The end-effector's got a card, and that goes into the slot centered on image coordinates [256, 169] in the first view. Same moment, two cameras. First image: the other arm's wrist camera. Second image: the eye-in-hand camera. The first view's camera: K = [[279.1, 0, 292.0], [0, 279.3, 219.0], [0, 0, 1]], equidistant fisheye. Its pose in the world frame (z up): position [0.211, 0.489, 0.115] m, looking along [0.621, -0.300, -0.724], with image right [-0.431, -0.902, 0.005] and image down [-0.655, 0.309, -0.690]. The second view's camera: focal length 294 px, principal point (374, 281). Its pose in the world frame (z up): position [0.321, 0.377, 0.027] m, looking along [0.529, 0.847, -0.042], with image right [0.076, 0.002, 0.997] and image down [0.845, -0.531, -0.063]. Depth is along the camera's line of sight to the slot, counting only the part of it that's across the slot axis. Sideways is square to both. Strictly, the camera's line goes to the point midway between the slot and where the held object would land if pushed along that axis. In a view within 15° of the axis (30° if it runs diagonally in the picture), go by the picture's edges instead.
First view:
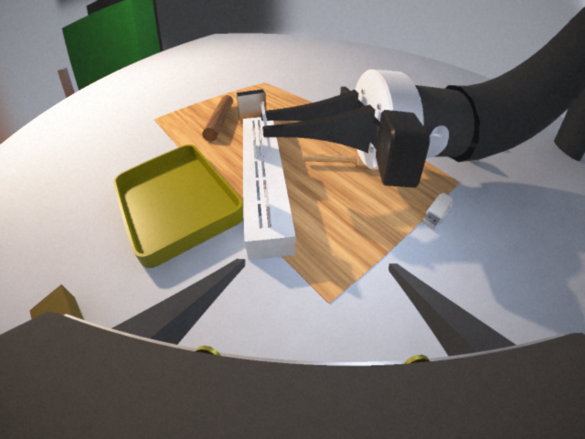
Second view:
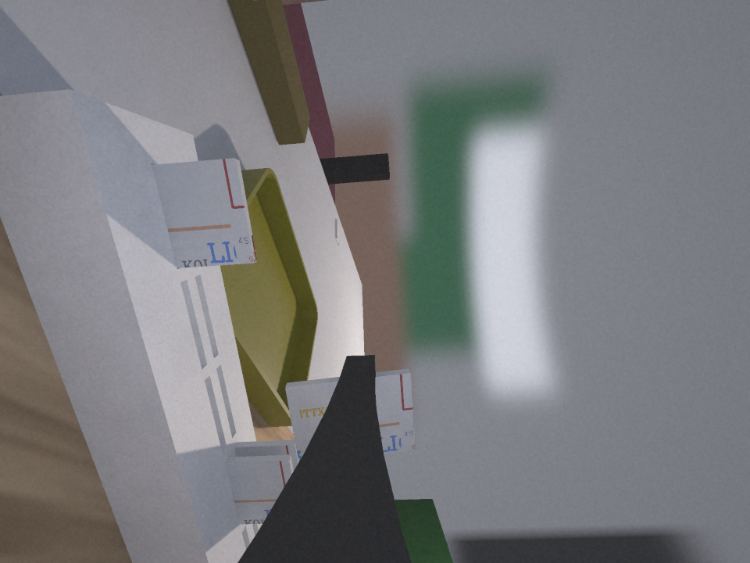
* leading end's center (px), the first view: (269, 143)
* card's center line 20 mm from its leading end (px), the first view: (265, 121)
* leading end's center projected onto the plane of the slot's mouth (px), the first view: (270, 168)
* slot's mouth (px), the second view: (226, 402)
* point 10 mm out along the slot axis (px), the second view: (258, 400)

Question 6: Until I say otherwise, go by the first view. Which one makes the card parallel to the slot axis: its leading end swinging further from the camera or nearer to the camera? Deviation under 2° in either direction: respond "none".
none

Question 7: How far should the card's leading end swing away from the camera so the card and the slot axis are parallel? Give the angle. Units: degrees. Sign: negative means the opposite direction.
-1
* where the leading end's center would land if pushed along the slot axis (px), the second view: (203, 429)
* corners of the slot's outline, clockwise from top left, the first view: (254, 161), (257, 160), (258, 177), (255, 177)
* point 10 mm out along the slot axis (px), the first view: (255, 159)

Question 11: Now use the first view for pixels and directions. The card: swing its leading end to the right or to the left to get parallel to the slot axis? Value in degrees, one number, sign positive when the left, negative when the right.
6

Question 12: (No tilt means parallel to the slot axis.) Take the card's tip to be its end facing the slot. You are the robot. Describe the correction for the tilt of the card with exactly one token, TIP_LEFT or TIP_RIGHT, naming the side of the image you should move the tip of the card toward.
TIP_LEFT

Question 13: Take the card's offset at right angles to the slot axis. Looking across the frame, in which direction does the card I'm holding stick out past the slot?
To the right.

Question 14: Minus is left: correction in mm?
-11.8 mm
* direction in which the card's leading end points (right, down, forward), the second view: [-0.99, 0.10, -0.06]
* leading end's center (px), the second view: (293, 425)
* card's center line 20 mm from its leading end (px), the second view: (368, 415)

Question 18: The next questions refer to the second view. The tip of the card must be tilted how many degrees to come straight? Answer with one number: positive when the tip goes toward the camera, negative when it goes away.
-4°

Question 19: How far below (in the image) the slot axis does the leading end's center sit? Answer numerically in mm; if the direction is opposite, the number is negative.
6.8

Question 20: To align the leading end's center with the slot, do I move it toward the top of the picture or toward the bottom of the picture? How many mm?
6.8 mm up
